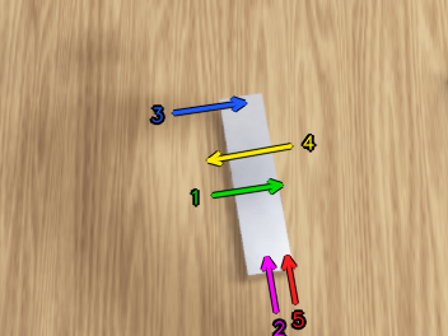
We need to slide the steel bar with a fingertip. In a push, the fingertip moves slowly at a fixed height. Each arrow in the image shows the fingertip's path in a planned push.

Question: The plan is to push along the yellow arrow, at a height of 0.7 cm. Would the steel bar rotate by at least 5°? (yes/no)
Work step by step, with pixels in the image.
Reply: The push goes from [290, 146] to [209, 160].
In the image, it goes mostly left.
The center of mass is at [254, 185].
The push's line passes above the center of mass.
Pushing left, above the center of mass, turns it counterclockwise.
Answer: yes
